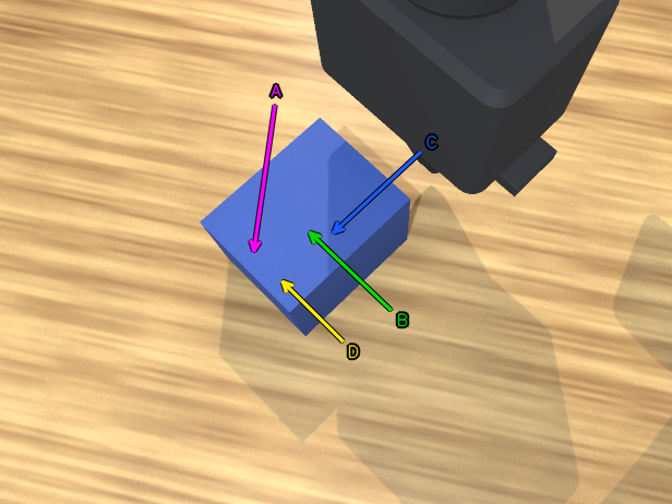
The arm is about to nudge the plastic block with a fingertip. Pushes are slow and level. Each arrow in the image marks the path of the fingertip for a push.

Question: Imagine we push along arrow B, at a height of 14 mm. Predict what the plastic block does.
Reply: It slides along with almost no turn.
